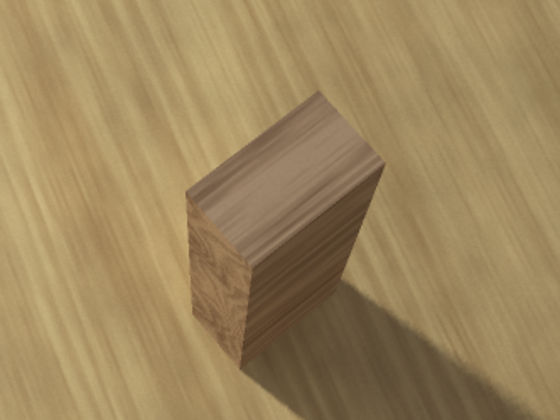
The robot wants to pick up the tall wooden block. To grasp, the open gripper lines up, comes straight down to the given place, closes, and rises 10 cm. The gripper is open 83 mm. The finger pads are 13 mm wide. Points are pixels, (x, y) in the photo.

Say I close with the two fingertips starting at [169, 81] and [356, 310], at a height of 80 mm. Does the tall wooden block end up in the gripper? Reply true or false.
true
